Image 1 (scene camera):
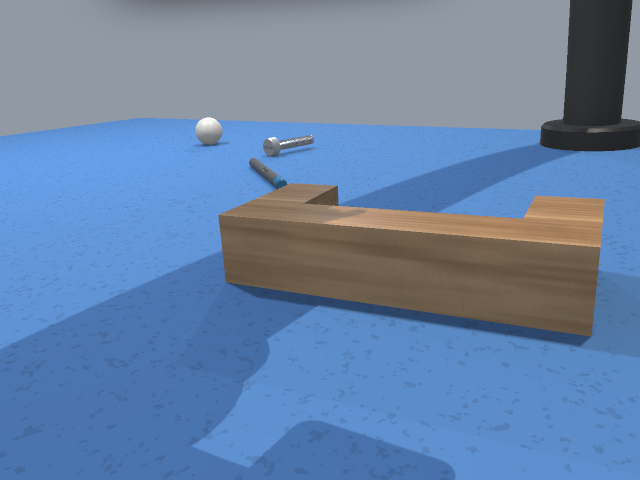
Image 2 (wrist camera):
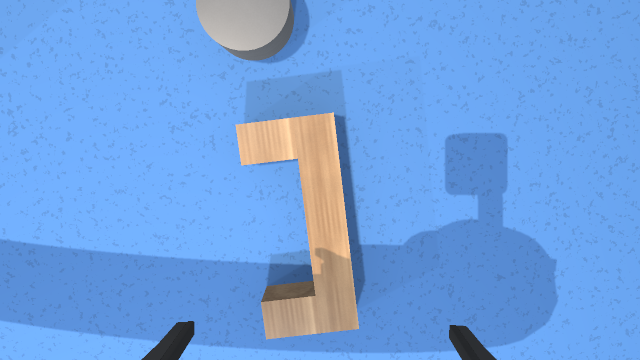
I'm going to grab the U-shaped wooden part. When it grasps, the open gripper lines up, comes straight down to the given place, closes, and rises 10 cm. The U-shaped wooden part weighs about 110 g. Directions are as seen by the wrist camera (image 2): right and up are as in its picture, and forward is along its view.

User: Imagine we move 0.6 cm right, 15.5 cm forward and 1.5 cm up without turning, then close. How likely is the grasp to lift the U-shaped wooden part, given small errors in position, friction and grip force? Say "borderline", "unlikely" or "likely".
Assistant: borderline

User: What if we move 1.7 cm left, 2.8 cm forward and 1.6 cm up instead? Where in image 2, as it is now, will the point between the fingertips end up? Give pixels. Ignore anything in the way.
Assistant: (277, 264)

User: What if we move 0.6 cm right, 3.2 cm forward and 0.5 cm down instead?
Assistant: (337, 315)

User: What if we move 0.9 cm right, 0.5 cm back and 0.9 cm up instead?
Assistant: (350, 305)

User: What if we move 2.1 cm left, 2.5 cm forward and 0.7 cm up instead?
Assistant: (266, 290)

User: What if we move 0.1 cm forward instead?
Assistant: (322, 328)

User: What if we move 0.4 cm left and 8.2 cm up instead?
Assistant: (310, 78)
